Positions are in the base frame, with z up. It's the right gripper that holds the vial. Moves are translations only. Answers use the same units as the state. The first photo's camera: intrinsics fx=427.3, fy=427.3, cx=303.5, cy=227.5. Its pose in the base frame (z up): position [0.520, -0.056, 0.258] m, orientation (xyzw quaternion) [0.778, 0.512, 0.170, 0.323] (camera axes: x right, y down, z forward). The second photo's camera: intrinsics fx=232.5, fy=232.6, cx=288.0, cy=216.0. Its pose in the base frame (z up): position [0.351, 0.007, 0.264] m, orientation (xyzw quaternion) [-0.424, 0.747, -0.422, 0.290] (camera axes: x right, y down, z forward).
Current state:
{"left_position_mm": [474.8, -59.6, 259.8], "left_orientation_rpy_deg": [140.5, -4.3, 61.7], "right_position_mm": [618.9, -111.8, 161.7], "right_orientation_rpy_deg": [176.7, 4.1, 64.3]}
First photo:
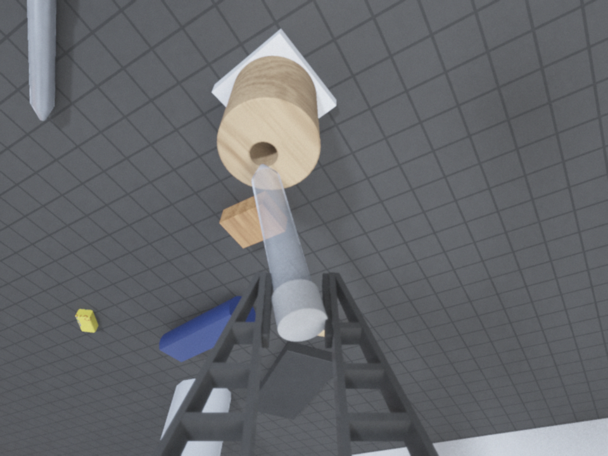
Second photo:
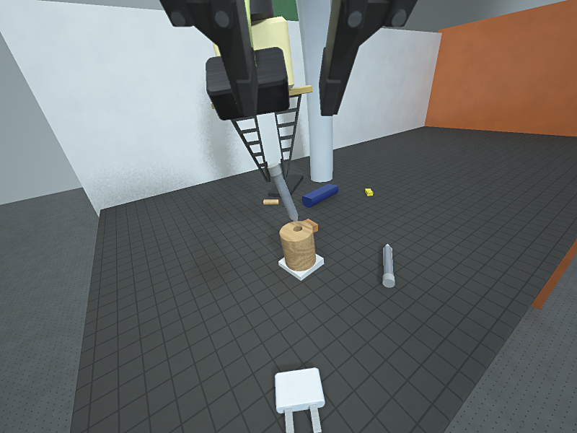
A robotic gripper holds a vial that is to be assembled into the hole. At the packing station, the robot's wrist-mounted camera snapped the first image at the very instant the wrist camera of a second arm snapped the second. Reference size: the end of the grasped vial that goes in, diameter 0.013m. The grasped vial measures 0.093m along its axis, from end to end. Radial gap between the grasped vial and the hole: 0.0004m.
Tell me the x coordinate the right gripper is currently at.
618.9
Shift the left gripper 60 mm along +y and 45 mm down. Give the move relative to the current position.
[0.0, 60.0, -45.0]
